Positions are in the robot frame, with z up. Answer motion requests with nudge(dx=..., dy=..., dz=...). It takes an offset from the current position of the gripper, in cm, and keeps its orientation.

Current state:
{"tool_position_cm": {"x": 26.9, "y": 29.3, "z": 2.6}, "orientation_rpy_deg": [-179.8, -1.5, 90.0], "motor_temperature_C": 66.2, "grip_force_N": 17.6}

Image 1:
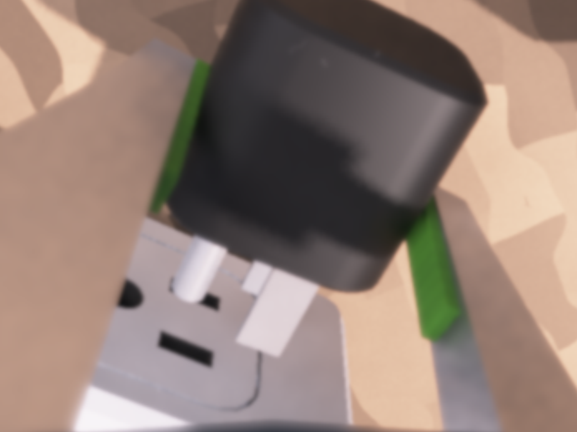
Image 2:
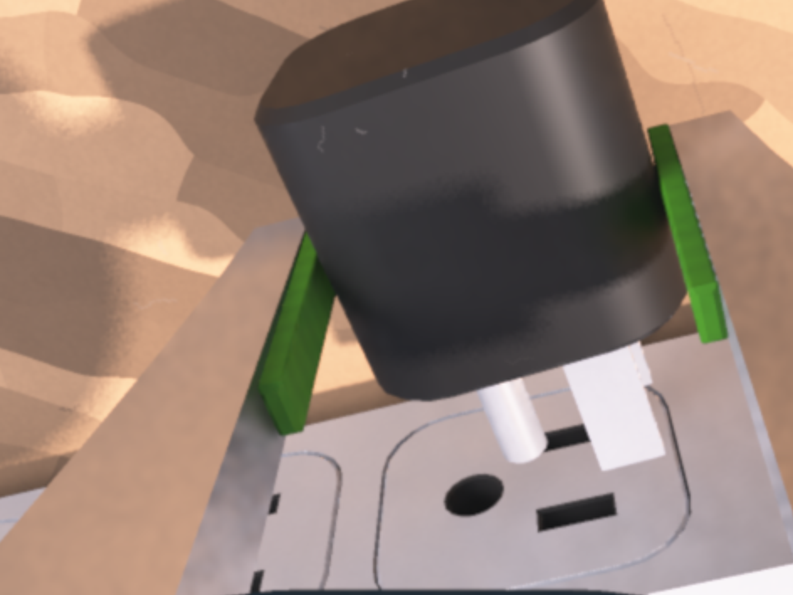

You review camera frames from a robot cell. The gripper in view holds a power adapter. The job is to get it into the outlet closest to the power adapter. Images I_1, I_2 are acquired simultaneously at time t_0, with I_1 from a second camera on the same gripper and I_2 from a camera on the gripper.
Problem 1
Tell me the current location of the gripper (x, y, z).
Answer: {"x": 26.9, "y": 29.3, "z": 2.6}
